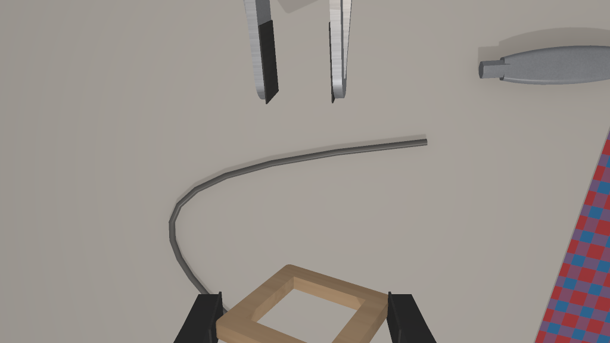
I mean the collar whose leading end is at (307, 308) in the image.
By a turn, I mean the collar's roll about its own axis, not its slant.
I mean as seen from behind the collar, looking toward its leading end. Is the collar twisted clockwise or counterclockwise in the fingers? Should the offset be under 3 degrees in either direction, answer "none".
counterclockwise

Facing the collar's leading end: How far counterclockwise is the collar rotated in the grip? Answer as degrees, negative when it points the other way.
-30.6

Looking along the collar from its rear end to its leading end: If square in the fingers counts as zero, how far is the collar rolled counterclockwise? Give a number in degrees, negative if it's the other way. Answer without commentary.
30.6

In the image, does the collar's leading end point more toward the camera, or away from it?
toward
